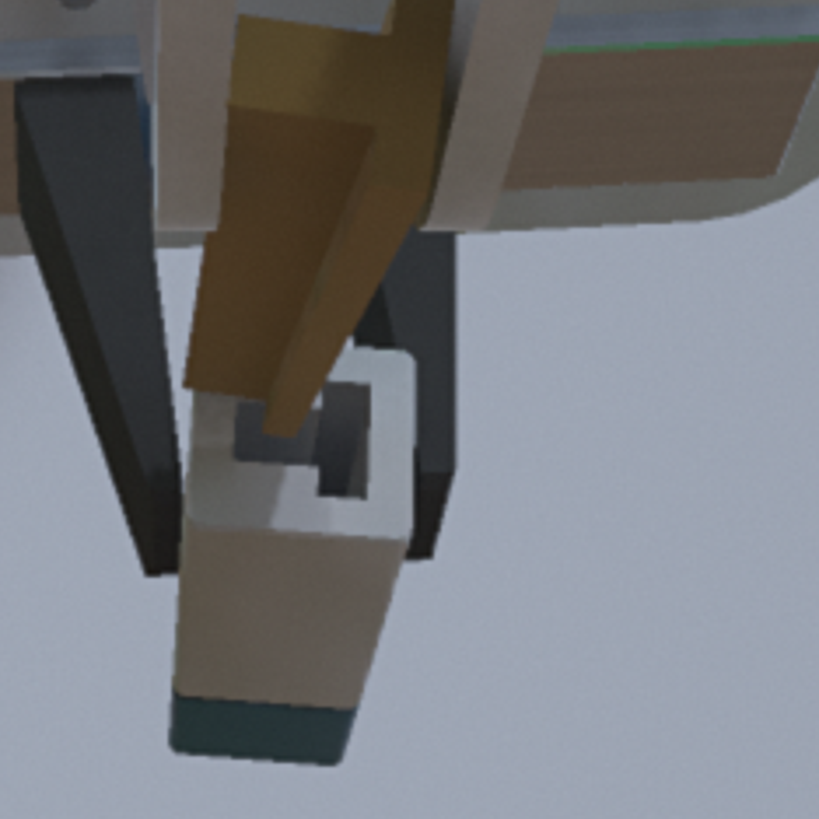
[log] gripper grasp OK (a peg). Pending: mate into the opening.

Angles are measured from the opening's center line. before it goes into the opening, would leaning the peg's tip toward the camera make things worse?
no

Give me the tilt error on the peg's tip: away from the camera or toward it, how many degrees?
Away from the camera, 21°

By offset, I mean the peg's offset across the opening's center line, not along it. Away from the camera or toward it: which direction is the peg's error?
Away from the camera.

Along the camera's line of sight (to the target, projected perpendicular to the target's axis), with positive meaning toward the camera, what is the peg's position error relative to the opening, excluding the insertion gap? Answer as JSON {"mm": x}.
{"mm": -4.5}

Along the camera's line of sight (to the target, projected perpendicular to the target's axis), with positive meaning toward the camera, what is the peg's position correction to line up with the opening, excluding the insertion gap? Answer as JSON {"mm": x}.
{"mm": 4.5}

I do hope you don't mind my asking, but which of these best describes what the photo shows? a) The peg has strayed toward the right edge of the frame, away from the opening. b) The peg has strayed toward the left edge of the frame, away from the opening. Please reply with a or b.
b

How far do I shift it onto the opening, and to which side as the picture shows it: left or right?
6.0 mm to the right

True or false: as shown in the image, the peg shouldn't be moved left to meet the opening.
True

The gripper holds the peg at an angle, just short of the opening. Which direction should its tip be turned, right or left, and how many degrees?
Right, 3 degrees

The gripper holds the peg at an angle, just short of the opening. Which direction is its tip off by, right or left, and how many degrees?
Left, 3 degrees

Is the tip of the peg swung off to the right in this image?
No.

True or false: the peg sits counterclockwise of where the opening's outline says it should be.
False.

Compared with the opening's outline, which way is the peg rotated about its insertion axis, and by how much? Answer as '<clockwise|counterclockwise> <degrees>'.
clockwise 4

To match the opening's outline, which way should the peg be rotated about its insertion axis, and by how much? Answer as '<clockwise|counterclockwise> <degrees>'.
counterclockwise 4
